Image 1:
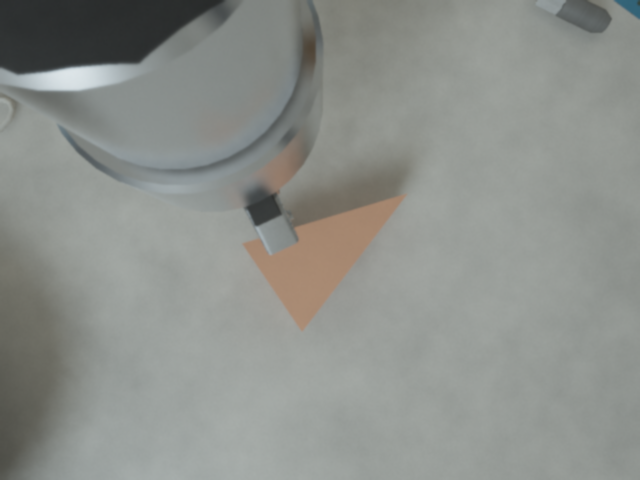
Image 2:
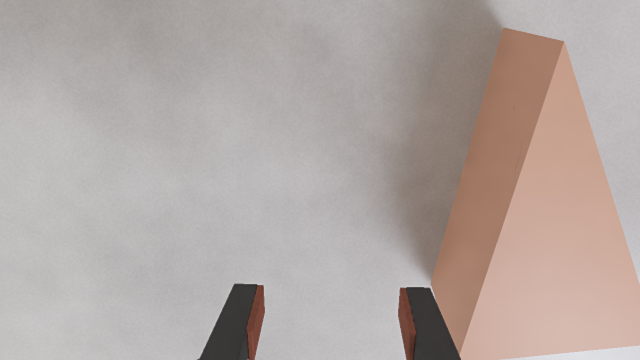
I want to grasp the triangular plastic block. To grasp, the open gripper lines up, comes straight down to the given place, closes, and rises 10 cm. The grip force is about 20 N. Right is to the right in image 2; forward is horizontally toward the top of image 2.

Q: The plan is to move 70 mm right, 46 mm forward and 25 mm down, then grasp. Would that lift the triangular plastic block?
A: No
